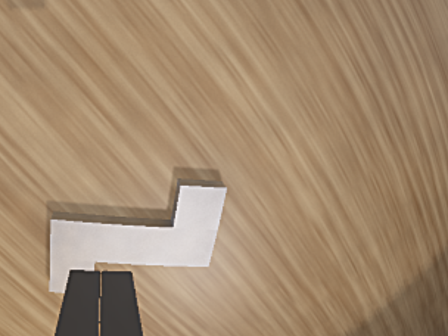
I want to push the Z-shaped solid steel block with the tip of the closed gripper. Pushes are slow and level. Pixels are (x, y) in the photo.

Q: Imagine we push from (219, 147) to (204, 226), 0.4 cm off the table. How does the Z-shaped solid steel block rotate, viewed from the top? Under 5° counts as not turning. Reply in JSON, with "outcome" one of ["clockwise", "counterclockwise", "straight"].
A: {"outcome": "clockwise"}
